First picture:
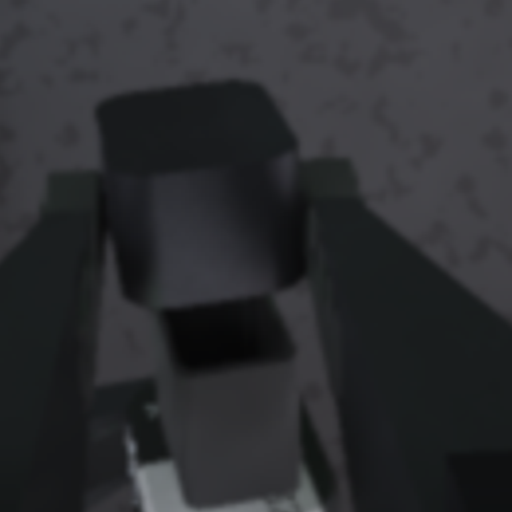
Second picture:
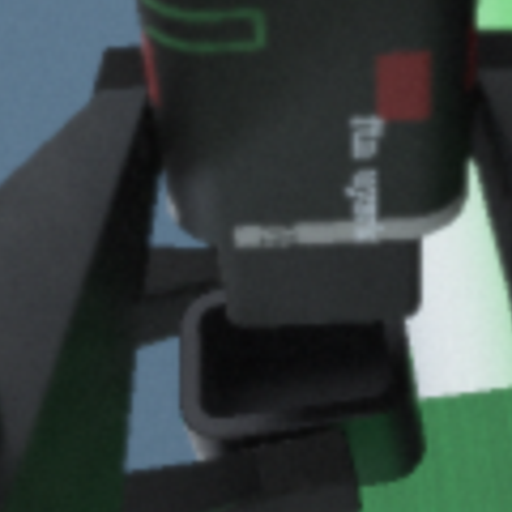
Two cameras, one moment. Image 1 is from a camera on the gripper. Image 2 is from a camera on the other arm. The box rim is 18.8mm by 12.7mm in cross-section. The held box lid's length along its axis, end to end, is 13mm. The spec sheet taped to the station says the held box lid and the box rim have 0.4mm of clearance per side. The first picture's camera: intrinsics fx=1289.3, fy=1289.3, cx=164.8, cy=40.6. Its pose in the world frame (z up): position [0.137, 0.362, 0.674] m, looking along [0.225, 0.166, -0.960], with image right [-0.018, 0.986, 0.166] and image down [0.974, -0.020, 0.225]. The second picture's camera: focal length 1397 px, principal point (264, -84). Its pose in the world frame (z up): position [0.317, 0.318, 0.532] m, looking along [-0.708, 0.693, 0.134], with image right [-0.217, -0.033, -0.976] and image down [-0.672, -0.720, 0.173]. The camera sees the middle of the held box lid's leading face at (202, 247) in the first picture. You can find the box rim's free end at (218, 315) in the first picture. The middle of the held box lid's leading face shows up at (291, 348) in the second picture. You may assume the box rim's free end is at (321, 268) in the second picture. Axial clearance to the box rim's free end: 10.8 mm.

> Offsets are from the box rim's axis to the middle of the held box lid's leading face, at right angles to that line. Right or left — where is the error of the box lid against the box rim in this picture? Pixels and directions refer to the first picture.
Left
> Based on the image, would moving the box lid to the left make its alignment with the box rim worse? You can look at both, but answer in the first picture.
Yes
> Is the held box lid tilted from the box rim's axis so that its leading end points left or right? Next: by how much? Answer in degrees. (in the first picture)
right, 1°
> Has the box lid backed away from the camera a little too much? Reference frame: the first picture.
No
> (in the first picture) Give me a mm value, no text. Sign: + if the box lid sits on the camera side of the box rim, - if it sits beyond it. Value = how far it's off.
3.8
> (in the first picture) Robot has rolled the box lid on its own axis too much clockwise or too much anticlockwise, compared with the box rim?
clockwise
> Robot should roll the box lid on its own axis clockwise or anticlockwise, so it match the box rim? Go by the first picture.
anticlockwise
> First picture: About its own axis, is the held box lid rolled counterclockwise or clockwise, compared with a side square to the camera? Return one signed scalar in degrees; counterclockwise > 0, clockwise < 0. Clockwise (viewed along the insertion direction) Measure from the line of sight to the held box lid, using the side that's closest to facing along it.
6
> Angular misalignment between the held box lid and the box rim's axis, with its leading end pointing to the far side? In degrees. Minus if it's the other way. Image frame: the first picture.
-7
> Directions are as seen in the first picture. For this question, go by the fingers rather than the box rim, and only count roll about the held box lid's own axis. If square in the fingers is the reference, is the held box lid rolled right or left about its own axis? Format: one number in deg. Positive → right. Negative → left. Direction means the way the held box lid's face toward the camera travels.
7
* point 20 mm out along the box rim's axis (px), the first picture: (207, 146)
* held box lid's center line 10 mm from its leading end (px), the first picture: (193, 153)
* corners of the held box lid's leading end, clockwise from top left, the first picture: (105, 212), (266, 189), (317, 289), (125, 317)
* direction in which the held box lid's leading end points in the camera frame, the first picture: [0.10, 0.95, 0.28]
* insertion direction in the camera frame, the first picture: [0.07, 0.92, 0.39]
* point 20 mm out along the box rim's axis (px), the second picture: (327, 380)
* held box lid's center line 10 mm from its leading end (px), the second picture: (307, 401)
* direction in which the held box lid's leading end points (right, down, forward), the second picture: [-0.18, -0.76, -0.62]
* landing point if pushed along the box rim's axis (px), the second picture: (286, 284)
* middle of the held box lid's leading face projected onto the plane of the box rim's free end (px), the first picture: (208, 337)
